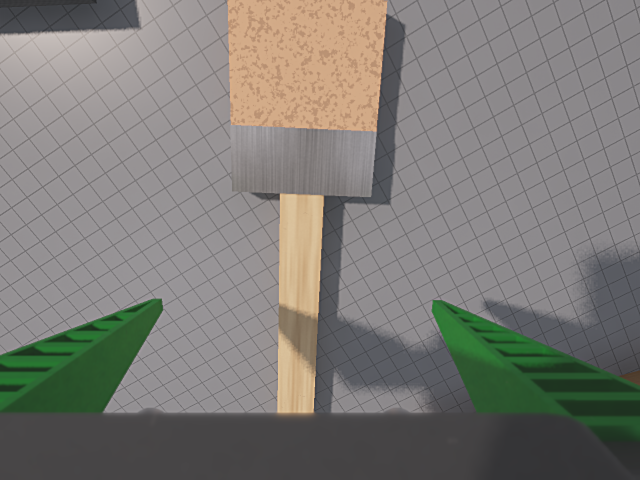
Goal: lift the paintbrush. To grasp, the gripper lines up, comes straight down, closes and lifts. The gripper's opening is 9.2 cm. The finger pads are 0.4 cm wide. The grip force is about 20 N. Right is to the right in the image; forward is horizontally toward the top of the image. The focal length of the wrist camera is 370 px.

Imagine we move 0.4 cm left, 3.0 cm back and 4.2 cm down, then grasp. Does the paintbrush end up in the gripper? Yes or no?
Yes
